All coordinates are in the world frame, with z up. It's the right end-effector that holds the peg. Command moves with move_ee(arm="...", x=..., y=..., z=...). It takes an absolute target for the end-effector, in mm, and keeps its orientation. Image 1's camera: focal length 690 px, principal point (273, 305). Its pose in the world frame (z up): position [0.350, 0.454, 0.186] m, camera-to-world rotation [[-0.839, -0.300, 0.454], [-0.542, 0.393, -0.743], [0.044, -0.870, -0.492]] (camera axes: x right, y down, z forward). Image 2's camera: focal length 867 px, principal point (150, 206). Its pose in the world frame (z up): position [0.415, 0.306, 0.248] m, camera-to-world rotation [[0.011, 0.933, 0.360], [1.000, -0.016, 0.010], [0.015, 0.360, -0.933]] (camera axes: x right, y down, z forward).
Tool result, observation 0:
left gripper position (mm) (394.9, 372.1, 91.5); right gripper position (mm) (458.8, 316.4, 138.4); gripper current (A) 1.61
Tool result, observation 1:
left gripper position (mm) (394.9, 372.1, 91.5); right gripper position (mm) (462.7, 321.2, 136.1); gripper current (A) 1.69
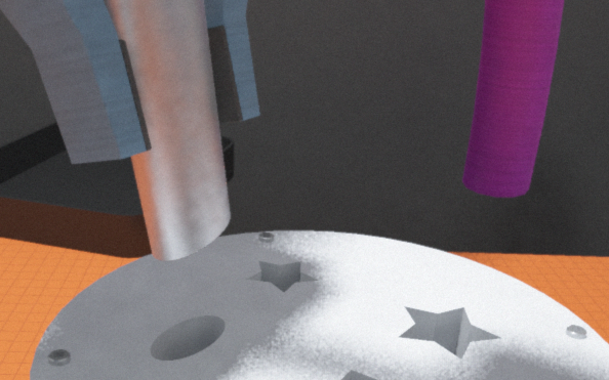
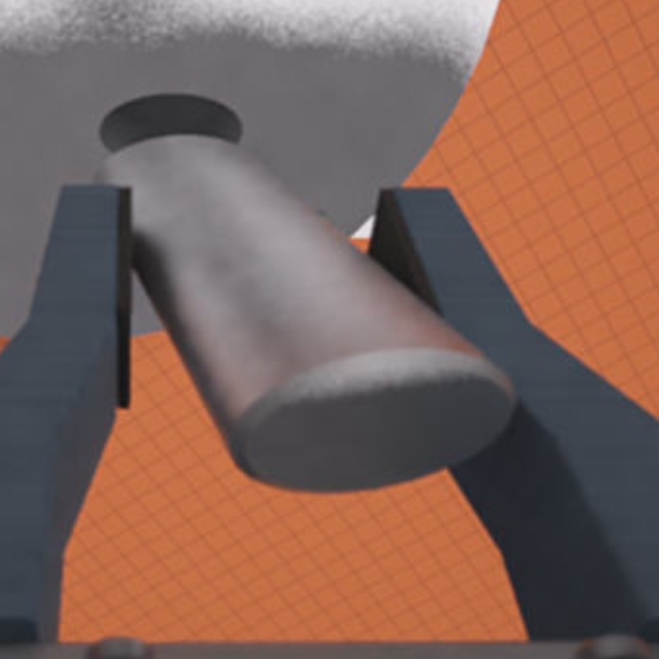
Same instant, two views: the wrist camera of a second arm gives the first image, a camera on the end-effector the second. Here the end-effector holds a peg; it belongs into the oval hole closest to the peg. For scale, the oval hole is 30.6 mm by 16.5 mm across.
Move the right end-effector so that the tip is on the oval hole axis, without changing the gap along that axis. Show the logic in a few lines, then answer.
Now at (462.7, 321.2, 136.1)
Move by (1.7, 0.5, 0.0)
x: 462.7 + 1.7 = 464.4
y: 321.2 + 0.5 = 321.7
z: 136.1 + 0.0 = 136.1
Final answer: move_ee(arm="right", x=464.4, y=321.7, z=136.1)
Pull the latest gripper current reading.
1.69 A
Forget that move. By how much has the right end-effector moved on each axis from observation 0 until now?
(3.9, 4.8, -2.3)
